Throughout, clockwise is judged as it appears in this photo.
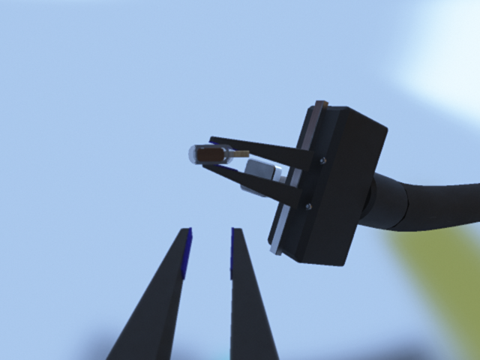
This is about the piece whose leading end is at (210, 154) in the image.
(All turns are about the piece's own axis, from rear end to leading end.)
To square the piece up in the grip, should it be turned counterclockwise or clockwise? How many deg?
17° clockwise
